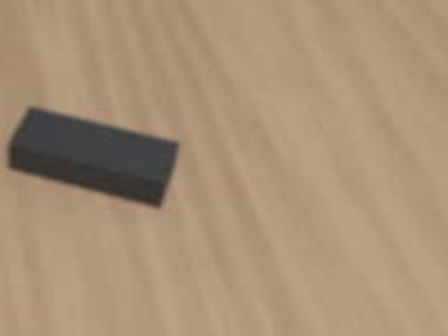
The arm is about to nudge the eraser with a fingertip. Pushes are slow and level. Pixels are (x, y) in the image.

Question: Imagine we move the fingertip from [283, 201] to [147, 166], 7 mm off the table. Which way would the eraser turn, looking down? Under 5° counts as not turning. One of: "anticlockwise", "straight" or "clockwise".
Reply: straight
